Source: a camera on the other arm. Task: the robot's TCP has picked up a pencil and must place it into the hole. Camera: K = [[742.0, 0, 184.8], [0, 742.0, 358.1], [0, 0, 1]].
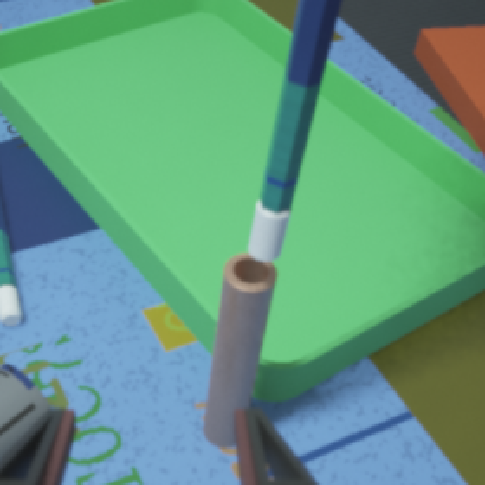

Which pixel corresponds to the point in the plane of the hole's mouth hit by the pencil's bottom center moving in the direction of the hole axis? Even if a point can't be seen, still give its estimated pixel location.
(258, 283)

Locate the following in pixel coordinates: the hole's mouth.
(251, 270)

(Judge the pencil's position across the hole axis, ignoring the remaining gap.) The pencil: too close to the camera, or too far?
Too close

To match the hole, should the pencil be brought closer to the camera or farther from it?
Farther

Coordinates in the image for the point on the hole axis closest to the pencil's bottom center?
(256, 241)

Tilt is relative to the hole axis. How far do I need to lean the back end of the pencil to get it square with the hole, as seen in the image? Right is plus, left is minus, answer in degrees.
-2°

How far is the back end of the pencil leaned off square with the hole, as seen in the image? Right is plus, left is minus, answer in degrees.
2°

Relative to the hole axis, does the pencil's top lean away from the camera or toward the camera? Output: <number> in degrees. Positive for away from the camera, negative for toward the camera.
+4

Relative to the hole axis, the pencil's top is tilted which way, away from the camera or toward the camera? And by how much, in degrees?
Away, 4°

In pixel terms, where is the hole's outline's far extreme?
(253, 257)

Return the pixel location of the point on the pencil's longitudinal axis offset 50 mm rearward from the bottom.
(310, 44)

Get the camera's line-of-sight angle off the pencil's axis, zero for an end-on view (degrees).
51°

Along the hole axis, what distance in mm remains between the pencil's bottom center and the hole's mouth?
9.9 mm

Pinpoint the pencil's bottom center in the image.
(263, 253)

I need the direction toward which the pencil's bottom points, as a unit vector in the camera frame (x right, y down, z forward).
[-0.09, 0.67, 0.74]

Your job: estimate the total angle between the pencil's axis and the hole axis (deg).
5°
